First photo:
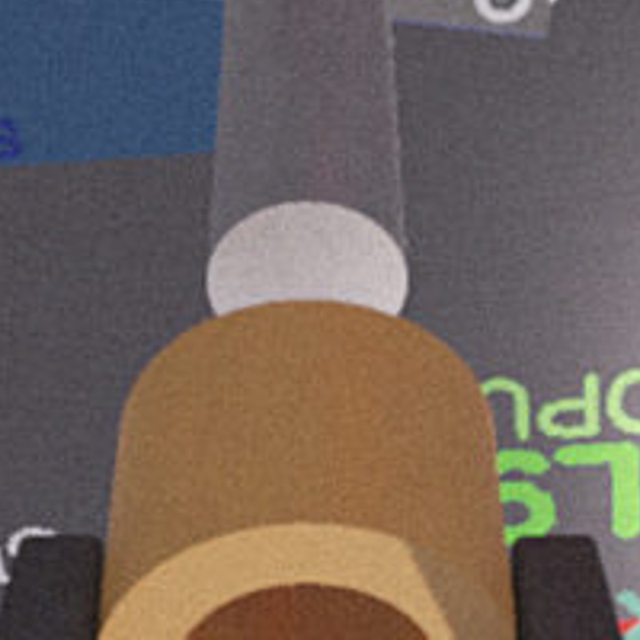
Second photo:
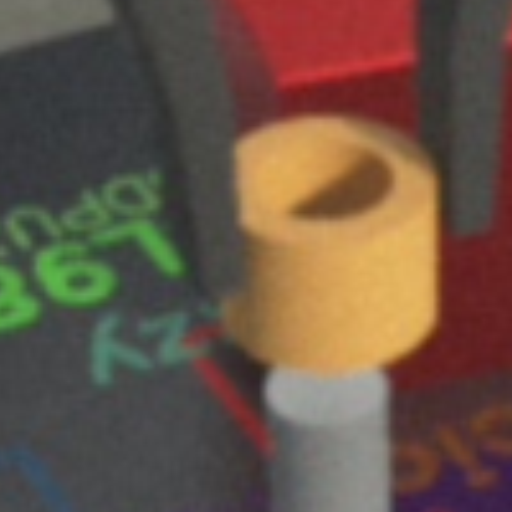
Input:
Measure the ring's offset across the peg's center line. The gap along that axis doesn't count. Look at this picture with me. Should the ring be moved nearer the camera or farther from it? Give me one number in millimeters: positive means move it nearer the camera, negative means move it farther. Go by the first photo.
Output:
+1.7 mm
